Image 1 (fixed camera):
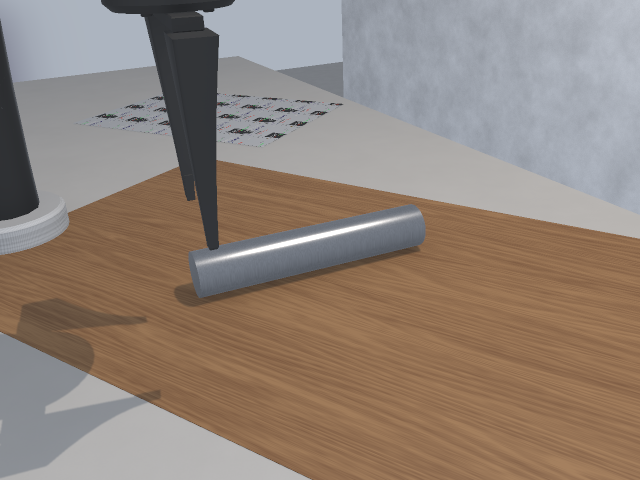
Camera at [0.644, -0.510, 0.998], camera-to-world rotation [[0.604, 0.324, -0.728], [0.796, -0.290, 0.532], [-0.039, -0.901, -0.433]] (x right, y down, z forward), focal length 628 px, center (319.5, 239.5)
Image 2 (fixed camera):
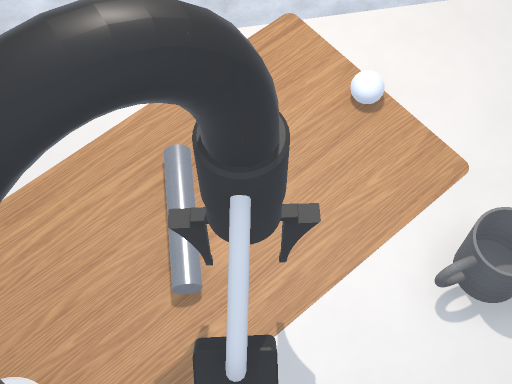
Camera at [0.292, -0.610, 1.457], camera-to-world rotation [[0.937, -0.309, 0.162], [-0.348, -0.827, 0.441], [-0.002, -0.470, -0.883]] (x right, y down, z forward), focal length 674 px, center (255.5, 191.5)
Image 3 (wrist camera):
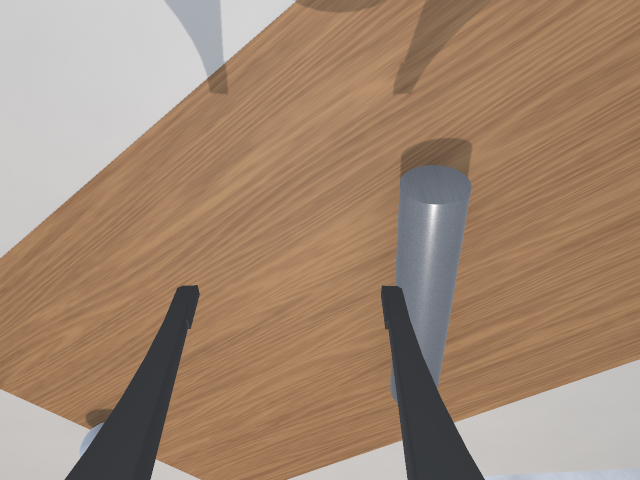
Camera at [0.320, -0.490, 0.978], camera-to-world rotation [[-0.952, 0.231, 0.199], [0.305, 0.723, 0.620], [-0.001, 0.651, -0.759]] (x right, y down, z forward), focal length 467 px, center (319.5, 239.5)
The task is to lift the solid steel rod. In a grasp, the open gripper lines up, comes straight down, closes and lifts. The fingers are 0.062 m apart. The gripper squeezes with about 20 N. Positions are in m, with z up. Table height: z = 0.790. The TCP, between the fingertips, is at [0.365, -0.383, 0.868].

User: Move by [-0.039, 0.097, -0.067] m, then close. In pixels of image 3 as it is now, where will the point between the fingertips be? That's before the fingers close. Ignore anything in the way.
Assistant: [421, 301]

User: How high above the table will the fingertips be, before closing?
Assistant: 0.011 m

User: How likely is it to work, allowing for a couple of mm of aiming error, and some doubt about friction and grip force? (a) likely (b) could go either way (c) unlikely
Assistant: a
